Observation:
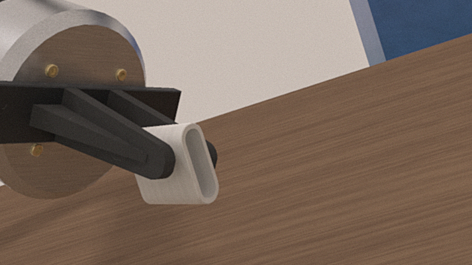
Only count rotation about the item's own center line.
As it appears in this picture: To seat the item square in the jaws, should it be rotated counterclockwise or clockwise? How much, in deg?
21° clockwise
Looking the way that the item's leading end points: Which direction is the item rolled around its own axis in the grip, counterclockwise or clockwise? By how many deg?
21° clockwise
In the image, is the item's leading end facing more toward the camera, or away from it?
Toward
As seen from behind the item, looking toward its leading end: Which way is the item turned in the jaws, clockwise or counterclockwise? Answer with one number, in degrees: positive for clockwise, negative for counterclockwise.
21
